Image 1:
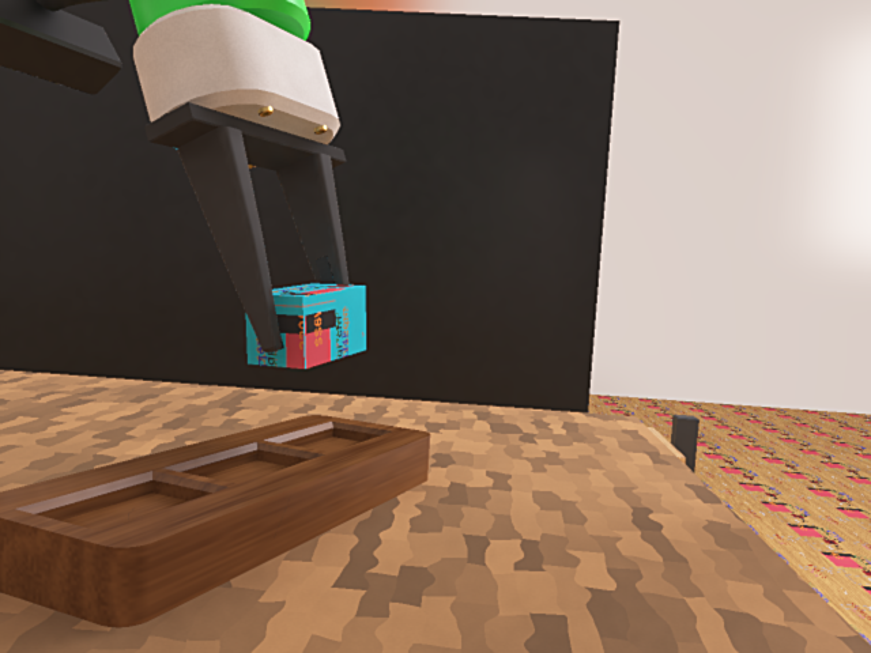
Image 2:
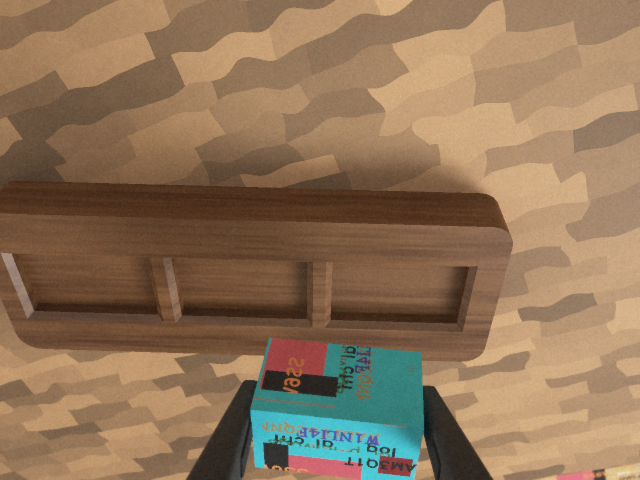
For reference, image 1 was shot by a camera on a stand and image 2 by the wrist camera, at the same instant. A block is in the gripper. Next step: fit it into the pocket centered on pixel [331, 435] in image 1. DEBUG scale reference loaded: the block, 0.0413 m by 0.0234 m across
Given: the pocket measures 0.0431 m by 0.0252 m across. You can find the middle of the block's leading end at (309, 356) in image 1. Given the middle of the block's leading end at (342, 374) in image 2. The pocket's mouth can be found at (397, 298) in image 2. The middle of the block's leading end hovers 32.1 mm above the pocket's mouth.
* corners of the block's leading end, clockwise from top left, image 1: (247, 363), (314, 345), (366, 349), (304, 369)
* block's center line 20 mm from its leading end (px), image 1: (308, 301)
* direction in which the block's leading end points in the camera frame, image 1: [0.00, 0.99, 0.16]
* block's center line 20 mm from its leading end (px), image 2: (336, 434)
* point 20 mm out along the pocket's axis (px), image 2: (402, 344)
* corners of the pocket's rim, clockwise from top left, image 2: (332, 266), (470, 270), (457, 327), (330, 324)
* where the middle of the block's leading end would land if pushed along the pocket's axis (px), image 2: (342, 296)
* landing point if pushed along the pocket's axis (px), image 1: (305, 443)
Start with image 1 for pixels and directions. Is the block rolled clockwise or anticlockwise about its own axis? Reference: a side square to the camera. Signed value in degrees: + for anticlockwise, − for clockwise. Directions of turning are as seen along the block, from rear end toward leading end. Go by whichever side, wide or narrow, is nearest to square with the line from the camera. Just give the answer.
-34
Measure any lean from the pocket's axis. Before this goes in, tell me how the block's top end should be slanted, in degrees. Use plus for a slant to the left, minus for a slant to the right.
-4°
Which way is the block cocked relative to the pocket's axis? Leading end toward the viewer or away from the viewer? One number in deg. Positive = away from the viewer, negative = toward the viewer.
+3
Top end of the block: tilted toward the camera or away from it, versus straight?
Toward
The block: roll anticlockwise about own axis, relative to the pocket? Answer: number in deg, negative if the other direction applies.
0
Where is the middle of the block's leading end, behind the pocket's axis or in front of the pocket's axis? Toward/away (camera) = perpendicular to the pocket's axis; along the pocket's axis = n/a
in front
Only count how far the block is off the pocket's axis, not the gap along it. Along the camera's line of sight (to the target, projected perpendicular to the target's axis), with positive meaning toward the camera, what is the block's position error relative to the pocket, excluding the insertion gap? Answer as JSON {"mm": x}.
{"mm": 15.2}
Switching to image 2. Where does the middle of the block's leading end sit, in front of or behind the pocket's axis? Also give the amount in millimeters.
in front, 2.0 mm
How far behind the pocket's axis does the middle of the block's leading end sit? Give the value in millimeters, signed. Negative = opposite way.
-2.0
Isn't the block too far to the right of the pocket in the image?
No
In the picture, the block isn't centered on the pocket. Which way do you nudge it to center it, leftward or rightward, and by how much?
Rightward, 17.8 mm
